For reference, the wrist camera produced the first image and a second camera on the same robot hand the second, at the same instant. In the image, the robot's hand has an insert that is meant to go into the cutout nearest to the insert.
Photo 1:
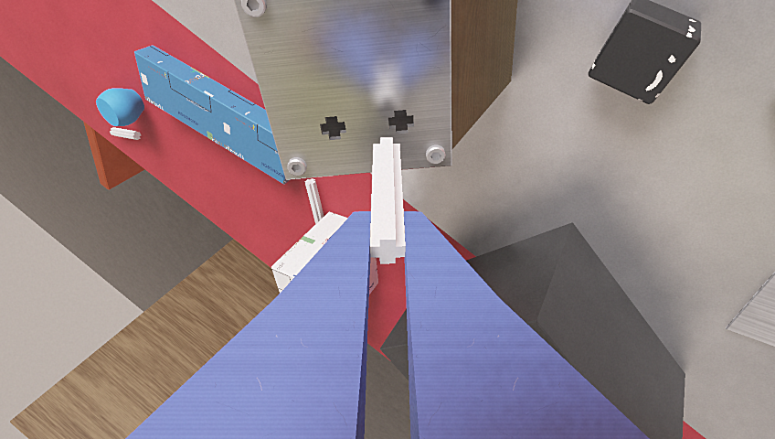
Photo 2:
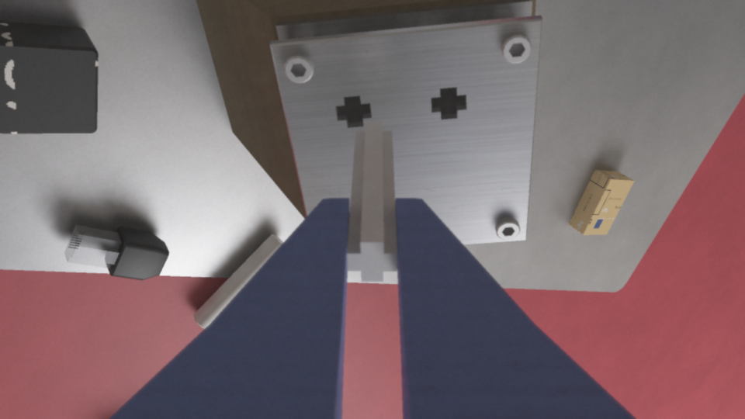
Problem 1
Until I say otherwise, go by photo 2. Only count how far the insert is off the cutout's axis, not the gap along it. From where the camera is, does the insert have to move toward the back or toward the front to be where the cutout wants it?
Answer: back
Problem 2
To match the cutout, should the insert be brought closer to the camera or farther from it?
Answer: Farther
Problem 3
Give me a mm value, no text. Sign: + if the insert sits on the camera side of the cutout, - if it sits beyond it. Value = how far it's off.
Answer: 2
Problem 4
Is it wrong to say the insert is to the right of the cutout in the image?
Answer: No
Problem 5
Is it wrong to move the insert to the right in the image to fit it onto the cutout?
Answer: Yes
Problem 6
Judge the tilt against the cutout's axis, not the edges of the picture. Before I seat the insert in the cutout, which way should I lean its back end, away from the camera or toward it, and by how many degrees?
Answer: Away from the camera, by 4 degrees.
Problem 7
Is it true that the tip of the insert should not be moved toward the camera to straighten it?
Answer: No
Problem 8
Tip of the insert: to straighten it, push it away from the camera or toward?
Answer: Toward
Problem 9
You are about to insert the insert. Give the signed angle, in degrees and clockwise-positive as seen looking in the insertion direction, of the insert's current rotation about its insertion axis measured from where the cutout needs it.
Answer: +6°
